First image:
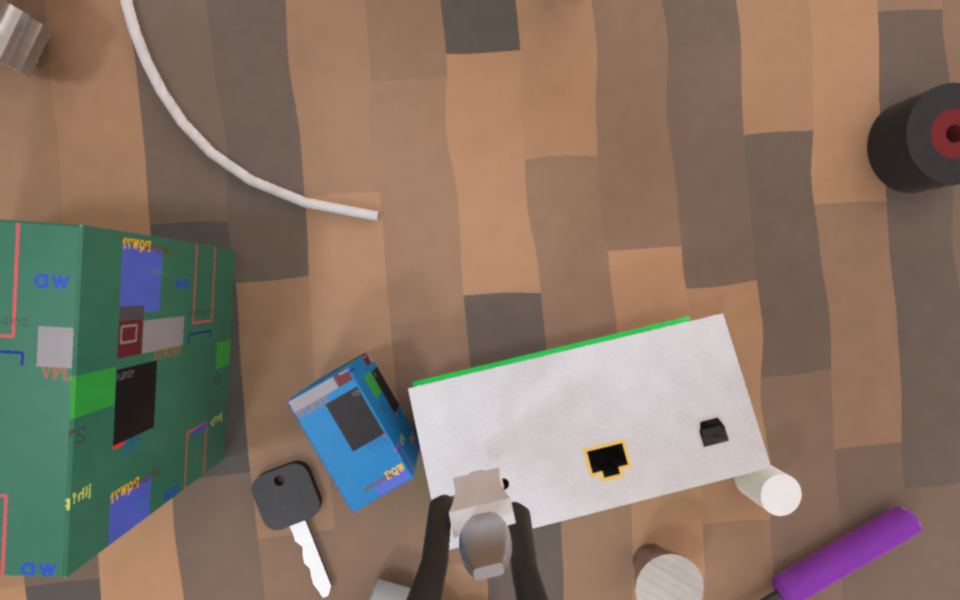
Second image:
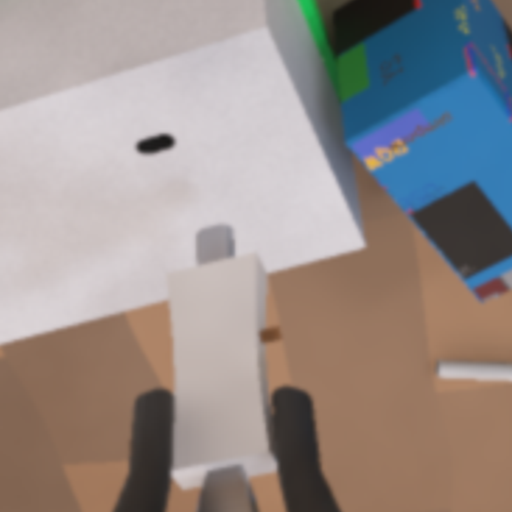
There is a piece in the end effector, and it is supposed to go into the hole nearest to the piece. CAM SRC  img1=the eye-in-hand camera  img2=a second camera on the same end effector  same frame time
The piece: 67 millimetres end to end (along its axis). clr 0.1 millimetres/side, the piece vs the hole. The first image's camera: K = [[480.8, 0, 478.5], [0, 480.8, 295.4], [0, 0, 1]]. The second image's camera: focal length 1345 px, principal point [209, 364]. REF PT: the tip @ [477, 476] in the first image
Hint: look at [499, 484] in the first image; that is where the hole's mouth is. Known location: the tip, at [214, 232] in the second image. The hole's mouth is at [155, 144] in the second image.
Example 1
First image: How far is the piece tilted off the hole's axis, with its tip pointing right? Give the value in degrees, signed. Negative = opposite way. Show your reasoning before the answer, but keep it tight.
Tip at [477, 476]
50 mm back along its center line: [484, 533]
If it were straight, that would be at [479, 532]
The difference has a component of 5.1 px right
At about 5.16 px/mm, that's 5.1 / 5.16 = 1.0 mm
Its back end leans asin(1.0 / 50) = 1° that way, so its tip points left
Answer: -1

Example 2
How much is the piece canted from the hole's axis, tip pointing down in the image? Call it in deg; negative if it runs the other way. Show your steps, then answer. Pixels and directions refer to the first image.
Tip at [477, 476]
50 mm back along its center line: [484, 533]
If it were straight, that would be at [479, 532]
The difference has a component of 1.9 px down in the image
At about 5.49 px/mm, that's 1.9 / 5.49 = 0.3 mm
Its back end leans asin(0.3 / 50) = 0° that way
Answer: 0

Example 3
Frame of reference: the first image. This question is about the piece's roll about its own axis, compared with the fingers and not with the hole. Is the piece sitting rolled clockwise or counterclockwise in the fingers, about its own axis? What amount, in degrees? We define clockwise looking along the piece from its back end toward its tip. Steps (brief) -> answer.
Across its tip, its midline runs from [468, 478] to [486, 473]
Square in the fingers, that would run from [467, 474] to [486, 477]
So it's rolled about 18° counterclockwise
Answer: Counterclockwise, 18°

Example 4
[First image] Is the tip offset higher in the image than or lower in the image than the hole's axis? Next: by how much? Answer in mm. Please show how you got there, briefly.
Tip at [477, 476], hole at [499, 484]
Gap along the axis ≈ 13.4 mm
Pushed straight in, it lands at [476, 466]
Its miss has a component of 18.1 px up in the image
Scale that way ≈ 3.23 px/mm
Offset = 18.1 / 3.23 = 5.6 mm
Answer: Higher, 5.6 mm

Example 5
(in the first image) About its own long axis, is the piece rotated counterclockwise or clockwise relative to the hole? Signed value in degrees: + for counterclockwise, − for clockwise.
-1

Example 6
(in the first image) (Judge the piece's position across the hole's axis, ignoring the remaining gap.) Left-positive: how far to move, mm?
-7.4 mm
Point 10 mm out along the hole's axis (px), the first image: [501, 492]
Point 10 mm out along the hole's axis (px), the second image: [157, 195]
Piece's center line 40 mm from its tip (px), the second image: [225, 471]
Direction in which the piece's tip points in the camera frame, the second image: [-0.03, -0.83, 0.56]
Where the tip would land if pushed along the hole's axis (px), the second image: [209, 163]

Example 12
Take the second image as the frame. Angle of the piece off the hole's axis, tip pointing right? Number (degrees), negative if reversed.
1

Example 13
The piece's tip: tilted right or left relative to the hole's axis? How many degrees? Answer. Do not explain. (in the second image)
Right, 1°

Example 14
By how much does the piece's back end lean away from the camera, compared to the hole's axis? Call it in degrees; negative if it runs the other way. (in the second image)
0
